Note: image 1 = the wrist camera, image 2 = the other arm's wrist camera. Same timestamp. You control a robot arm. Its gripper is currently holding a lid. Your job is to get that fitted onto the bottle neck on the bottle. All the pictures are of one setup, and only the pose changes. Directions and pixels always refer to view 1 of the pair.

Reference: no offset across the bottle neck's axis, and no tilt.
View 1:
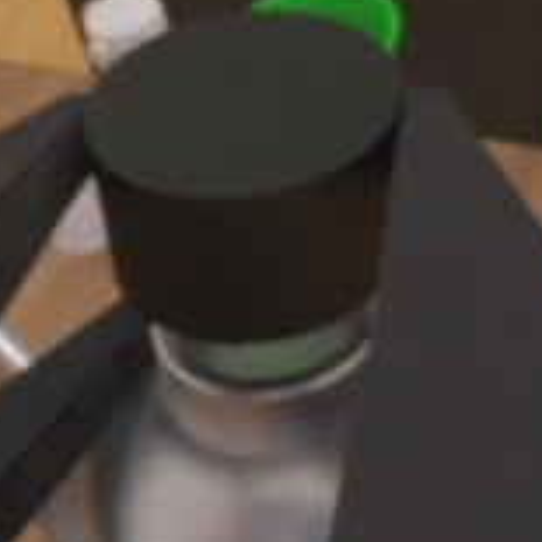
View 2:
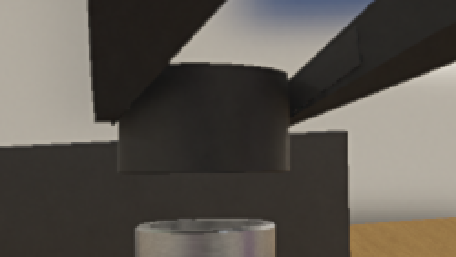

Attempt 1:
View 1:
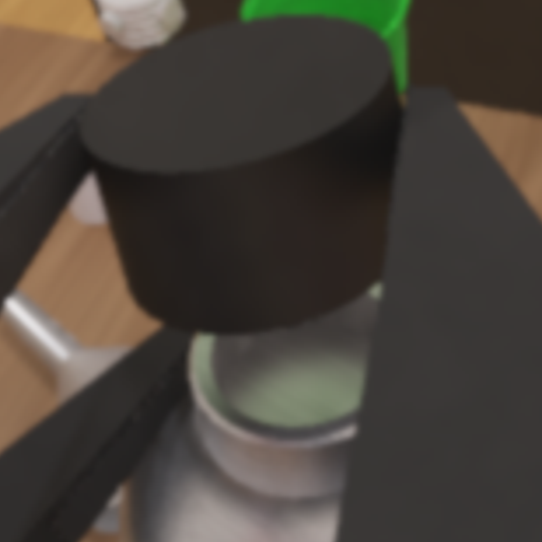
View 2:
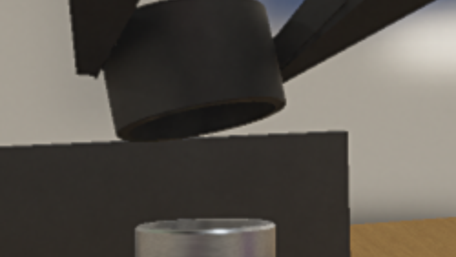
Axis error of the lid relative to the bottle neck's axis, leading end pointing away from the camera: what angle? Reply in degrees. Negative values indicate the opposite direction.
-12

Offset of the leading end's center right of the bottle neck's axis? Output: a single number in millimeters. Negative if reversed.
-1.7

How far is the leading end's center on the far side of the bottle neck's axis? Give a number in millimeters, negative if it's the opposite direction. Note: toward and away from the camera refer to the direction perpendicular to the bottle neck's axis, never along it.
-1.9

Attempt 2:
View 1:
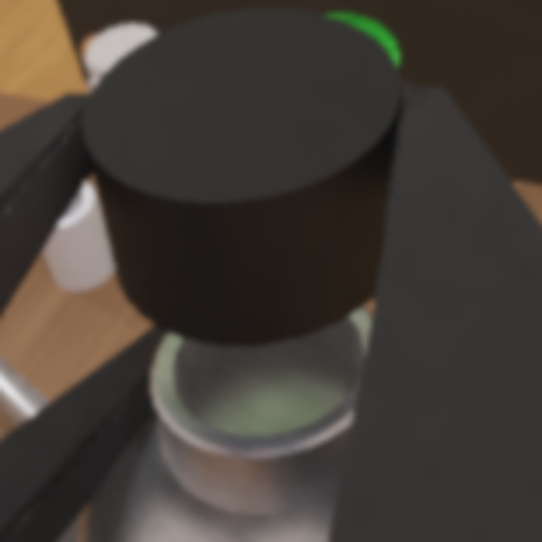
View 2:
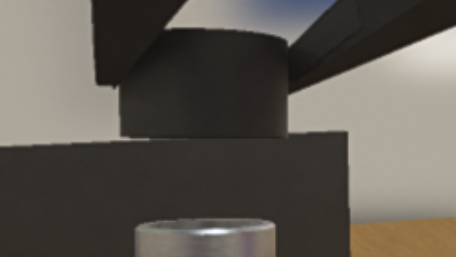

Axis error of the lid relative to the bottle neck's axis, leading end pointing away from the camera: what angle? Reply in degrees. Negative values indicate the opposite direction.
2

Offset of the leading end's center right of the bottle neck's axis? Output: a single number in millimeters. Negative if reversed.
1.3

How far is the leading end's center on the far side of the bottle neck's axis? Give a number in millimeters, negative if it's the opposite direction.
1.7

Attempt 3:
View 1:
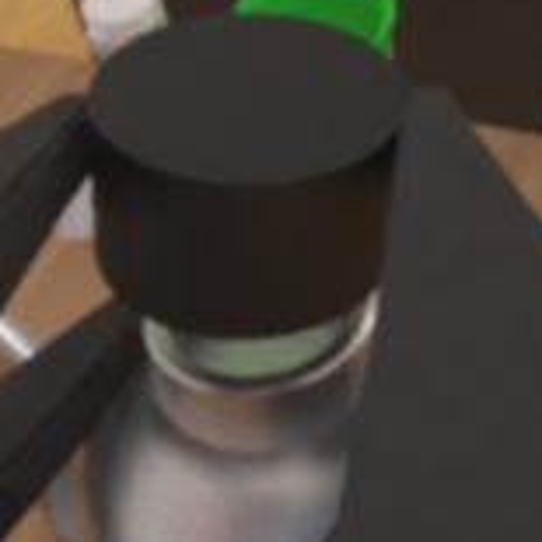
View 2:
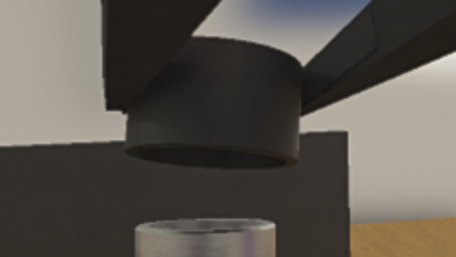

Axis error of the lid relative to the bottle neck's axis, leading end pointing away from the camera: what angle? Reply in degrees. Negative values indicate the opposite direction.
-3

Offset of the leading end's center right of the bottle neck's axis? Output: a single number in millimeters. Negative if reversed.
-0.5

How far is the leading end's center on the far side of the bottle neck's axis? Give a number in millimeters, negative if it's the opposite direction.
-3.2
